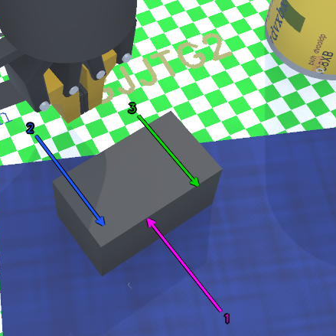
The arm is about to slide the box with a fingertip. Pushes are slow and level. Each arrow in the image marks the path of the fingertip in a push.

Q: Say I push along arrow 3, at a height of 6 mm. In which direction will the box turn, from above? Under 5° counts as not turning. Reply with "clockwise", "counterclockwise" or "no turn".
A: clockwise
